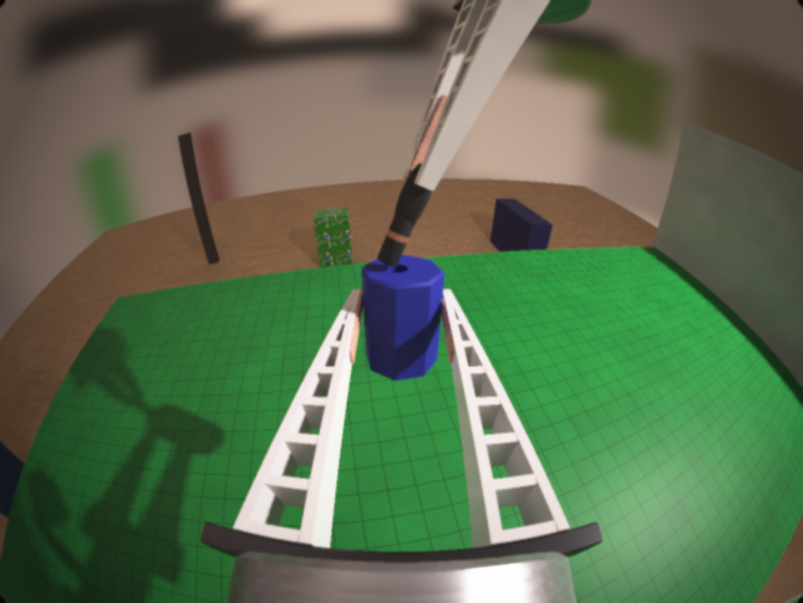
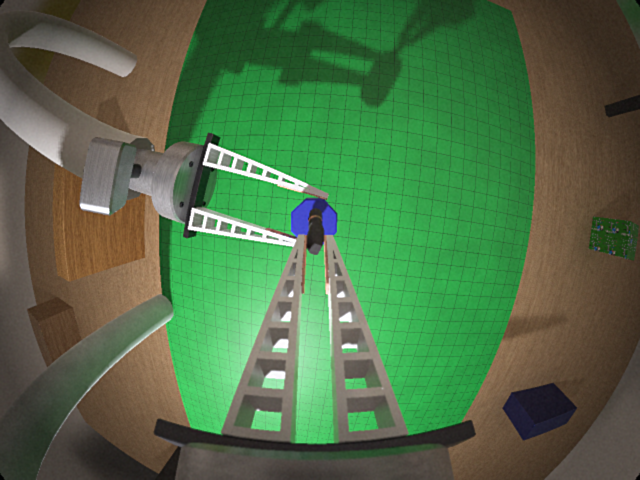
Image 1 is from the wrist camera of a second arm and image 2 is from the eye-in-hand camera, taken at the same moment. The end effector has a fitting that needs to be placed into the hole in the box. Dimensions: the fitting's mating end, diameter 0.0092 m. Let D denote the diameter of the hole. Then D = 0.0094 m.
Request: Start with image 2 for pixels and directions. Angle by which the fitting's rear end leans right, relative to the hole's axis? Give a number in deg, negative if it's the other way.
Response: -1
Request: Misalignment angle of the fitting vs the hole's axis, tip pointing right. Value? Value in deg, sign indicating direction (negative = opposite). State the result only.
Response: 1
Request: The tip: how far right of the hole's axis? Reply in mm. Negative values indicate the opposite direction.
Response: 1
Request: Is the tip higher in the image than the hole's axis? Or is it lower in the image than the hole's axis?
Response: higher
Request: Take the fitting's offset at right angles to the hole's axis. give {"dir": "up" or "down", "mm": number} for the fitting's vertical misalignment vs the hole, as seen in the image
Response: {"dir": "up", "mm": 4}
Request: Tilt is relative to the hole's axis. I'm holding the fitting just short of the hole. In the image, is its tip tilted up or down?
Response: Up
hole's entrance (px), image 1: (397, 268)
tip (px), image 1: (387, 261)
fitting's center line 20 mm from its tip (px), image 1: (405, 218)
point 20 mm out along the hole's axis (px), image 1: (397, 222)
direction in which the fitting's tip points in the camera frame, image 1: [-0.38, 0.85, 0.35]
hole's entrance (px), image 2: (314, 219)
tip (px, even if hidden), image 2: (315, 213)
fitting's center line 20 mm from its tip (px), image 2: (315, 228)
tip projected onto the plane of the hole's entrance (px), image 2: (315, 213)
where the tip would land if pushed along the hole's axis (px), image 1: (387, 268)
